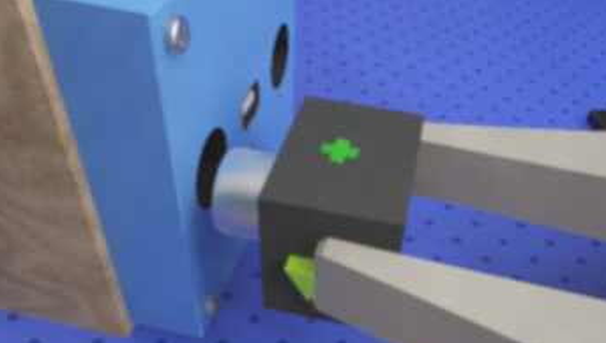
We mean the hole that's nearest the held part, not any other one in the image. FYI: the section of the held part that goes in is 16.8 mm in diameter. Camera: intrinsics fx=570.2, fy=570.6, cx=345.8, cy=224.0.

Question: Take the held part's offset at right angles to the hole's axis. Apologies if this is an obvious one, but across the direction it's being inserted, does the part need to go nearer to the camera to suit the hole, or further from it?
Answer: further
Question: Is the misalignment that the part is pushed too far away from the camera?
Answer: No
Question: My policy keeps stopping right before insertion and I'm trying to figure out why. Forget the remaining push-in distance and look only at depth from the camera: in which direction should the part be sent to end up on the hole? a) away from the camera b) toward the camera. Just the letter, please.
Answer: a
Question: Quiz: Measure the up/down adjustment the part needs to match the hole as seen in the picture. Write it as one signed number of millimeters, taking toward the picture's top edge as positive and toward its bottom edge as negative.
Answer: +4 mm
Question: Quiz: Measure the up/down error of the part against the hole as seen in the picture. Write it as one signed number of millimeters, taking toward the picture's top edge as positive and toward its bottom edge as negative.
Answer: -4 mm
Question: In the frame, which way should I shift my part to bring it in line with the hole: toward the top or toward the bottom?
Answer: top
